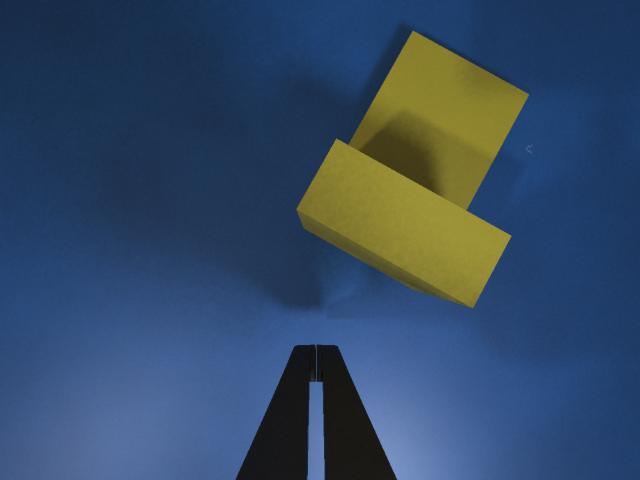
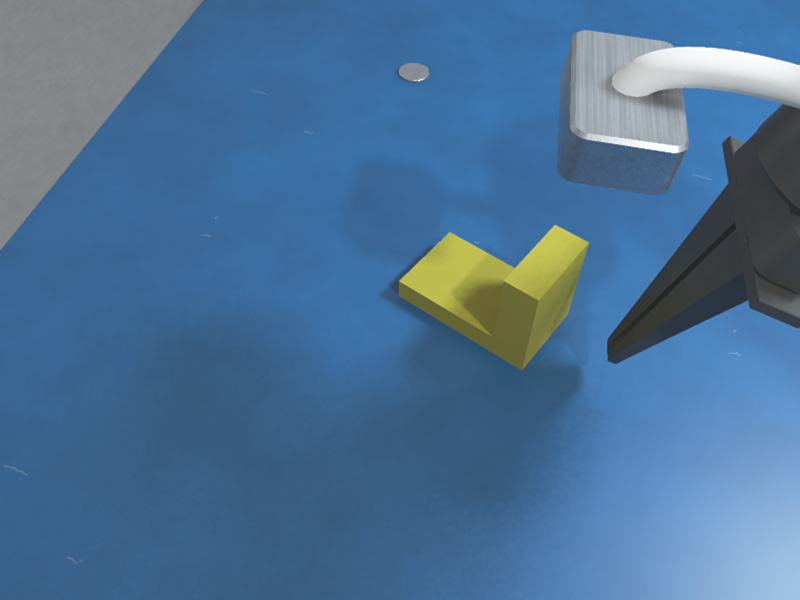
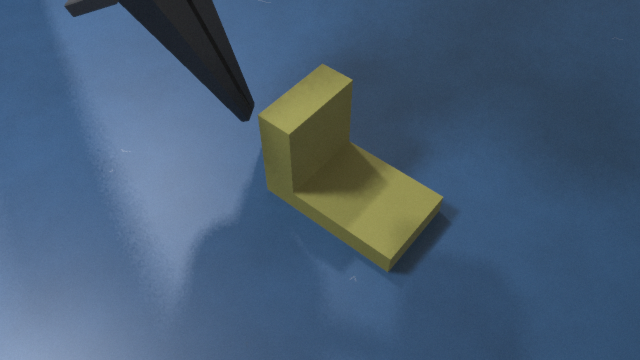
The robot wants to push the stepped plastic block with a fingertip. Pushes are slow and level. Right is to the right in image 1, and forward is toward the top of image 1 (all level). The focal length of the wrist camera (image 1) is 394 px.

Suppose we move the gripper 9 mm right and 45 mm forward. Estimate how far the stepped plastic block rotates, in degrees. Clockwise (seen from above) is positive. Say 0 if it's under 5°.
10

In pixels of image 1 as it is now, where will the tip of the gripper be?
(341, 217)
